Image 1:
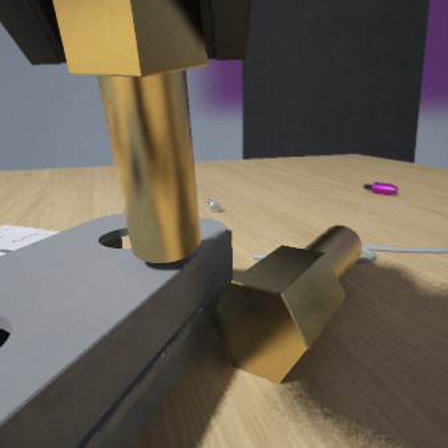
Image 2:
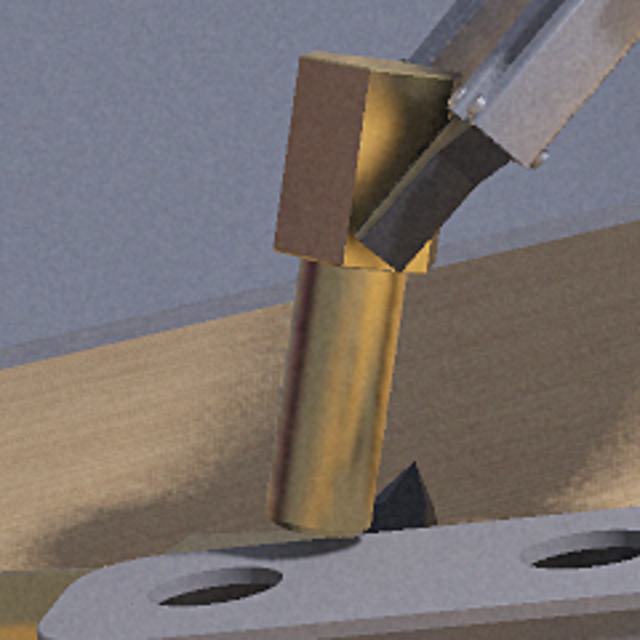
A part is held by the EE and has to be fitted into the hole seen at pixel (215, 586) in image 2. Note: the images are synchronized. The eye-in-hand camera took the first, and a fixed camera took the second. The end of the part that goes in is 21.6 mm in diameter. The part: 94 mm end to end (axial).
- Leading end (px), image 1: (167, 246)
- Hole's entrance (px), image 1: (136, 236)
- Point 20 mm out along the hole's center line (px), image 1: (132, 184)
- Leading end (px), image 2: (316, 526)
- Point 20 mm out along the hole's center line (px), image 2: (200, 487)
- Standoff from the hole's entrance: 4 mm
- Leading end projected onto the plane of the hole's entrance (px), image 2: (319, 547)
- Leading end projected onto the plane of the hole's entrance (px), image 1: (168, 259)
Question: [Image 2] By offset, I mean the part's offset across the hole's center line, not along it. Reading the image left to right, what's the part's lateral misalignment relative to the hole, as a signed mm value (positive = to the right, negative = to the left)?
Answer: +22 mm
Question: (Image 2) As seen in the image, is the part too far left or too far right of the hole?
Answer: Too far right
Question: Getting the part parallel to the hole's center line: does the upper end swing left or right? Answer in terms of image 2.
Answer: Left
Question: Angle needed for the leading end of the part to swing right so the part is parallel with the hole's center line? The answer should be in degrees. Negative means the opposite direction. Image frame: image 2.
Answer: 16
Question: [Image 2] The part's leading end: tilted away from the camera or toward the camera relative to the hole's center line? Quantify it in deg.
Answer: 1° toward
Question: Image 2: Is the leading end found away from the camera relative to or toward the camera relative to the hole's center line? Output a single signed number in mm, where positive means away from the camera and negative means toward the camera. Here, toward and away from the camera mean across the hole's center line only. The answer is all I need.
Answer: 19
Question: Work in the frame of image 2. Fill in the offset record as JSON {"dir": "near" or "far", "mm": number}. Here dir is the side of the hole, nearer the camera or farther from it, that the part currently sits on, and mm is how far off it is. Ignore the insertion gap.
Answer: {"dir": "far", "mm": 19}
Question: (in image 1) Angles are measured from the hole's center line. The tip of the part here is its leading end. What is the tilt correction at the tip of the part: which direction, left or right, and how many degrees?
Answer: Left, 5°
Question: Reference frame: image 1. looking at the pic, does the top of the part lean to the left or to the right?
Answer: left
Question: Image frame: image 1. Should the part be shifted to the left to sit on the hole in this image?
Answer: Yes
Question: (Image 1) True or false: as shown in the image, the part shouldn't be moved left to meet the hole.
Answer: False
